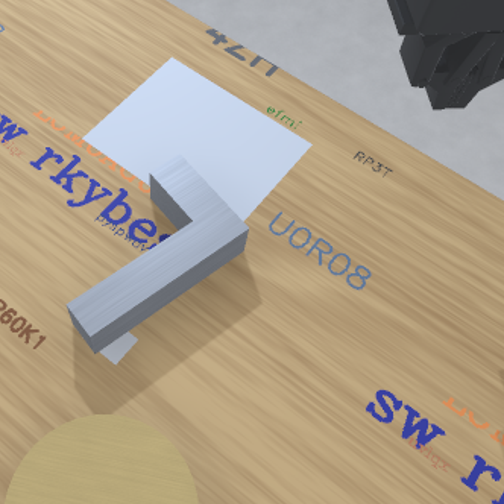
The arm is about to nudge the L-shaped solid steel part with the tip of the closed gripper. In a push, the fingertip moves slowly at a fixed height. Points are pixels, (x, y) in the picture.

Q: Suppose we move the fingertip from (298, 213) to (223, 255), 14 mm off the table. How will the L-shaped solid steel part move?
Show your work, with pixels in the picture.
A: In the picture, it goes mostly left.
The center of mass is at (167, 254).
The push's line passes below the center of mass.
Pushing left, below the center of mass, turns it clockwise.
Answer: It slides, and turns clockwise by about 20° (seen from above).
